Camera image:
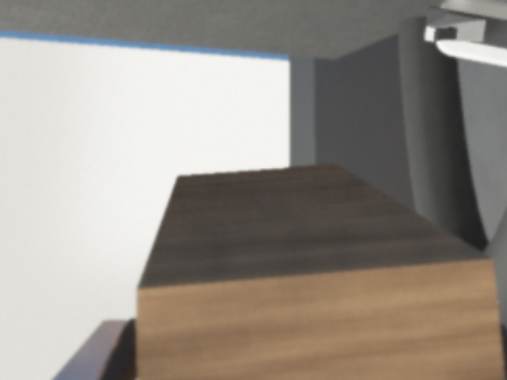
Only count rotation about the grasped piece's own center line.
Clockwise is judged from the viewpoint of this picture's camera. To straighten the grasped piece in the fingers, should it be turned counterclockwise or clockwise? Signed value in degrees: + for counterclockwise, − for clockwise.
-4
